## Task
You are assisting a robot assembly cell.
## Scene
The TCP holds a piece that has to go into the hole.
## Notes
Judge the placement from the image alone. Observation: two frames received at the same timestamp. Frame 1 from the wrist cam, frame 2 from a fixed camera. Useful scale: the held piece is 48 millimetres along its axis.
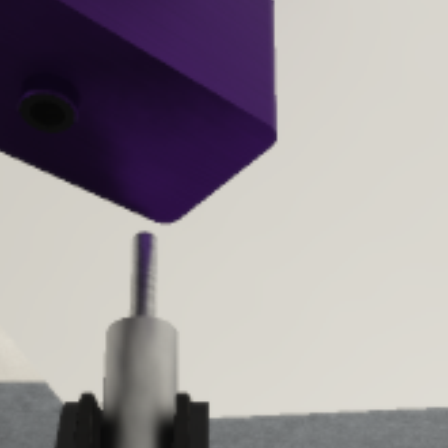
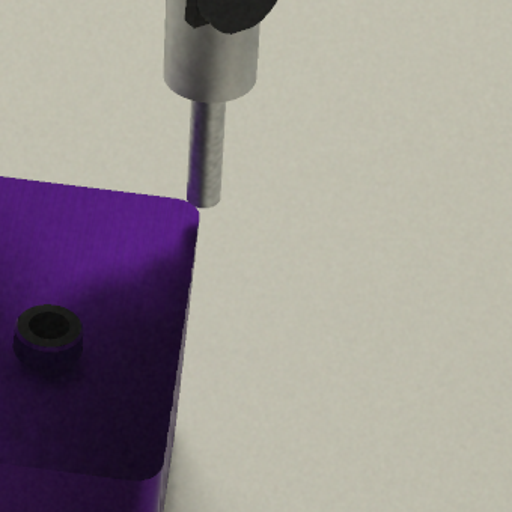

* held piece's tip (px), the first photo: [145, 236]
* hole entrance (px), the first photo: [47, 113]
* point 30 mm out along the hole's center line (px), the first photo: [15, 315]
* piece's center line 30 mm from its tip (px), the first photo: [140, 408]
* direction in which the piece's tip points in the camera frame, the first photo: [-0.04, -0.86, 0.51]
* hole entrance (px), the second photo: [49, 325]
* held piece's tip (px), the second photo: [203, 201]
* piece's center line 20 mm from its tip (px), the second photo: [210, 60]
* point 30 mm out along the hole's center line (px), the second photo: [64, 108]
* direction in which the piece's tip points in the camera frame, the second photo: [-0.01, 0.76, 0.65]
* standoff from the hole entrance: 0.2 mm
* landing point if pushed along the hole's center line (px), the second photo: [203, 203]
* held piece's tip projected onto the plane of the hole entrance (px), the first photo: [145, 235]
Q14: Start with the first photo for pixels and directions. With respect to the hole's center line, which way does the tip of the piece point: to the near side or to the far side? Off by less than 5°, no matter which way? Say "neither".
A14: neither
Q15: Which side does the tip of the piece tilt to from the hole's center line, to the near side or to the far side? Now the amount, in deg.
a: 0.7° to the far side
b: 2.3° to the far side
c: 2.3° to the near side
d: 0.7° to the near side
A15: b
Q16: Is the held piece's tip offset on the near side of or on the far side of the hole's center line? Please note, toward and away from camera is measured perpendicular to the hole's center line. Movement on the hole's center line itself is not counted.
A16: far side
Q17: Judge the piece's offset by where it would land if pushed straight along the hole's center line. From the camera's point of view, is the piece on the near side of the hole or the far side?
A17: The far side.
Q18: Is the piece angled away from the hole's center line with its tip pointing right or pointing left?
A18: left
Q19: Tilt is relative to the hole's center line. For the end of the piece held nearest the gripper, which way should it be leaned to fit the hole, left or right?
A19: left
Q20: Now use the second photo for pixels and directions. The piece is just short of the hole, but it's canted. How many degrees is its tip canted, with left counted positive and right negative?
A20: -2.8°
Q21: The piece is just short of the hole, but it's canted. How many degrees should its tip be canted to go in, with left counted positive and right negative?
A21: +2.8°
